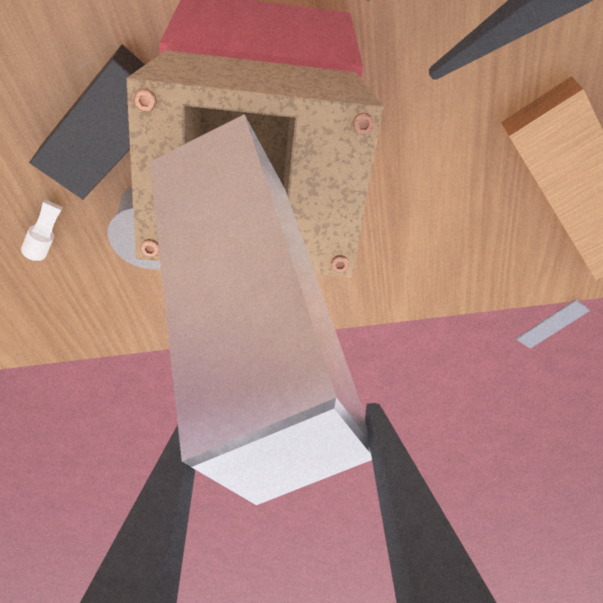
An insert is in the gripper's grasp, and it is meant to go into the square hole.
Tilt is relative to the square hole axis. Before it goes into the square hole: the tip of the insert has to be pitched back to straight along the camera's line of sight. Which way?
Away from the lens
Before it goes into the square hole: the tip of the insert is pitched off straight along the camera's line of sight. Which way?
Toward the lens
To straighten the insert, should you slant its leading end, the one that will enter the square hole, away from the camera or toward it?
away
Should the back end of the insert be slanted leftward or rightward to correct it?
It should be slanted leftward.
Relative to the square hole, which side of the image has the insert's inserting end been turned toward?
Left
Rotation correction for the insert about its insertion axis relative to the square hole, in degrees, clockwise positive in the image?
+30
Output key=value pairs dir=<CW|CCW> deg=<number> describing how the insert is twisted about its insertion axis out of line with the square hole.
dir=CCW deg=30
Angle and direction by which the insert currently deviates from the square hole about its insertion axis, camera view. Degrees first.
30° counterclockwise
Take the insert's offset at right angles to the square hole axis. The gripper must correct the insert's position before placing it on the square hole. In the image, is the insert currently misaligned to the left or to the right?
To the left
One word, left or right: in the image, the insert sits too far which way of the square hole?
left
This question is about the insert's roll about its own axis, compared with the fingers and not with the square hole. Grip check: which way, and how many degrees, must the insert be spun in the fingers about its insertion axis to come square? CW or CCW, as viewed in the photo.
CW 22°
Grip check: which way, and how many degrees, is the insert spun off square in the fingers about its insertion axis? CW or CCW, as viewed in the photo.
CCW 22°
